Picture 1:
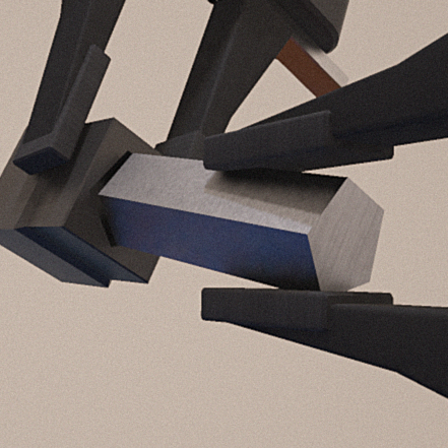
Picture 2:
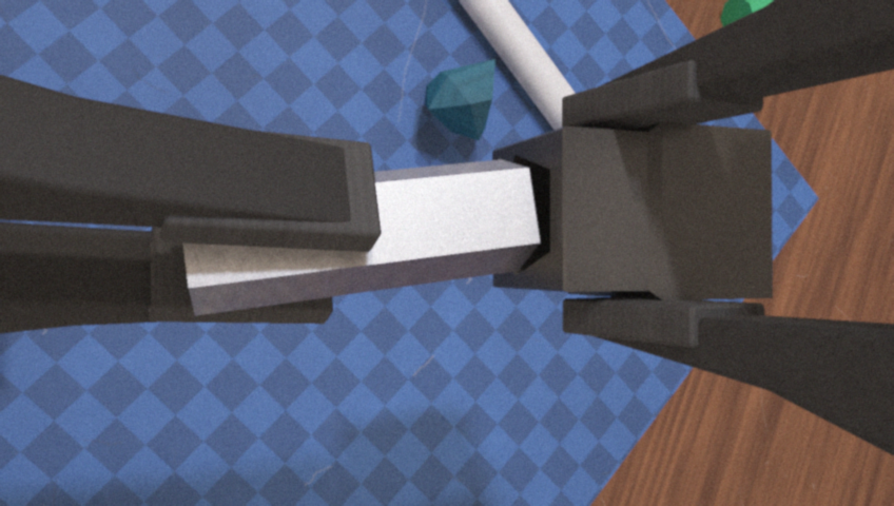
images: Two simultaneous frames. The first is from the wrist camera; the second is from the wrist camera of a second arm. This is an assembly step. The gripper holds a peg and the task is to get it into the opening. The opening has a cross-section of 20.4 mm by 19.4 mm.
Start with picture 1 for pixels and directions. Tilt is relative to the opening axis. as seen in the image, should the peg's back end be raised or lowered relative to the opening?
it should be raised.

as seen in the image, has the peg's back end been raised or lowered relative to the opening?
it's been lowered.

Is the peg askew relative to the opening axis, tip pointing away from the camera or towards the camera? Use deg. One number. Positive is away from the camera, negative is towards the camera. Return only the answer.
-3.3

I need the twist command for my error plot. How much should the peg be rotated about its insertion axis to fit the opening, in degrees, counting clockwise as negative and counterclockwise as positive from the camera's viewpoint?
-4.7°

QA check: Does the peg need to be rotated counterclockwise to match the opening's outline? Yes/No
No

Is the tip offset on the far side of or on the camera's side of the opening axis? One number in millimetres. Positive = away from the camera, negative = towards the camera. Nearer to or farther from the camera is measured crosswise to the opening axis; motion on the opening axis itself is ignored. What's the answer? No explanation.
0

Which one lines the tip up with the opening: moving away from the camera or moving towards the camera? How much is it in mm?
0 mm
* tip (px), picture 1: (136, 201)
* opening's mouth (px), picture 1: (132, 202)
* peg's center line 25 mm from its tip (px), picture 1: (223, 217)
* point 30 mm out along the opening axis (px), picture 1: (231, 198)
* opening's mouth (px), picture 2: (524, 214)
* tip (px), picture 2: (516, 212)
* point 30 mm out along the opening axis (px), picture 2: (344, 209)
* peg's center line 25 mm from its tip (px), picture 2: (365, 230)
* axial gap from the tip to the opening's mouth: 2 mm
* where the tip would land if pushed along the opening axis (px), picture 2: (524, 212)
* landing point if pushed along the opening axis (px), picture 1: (131, 201)
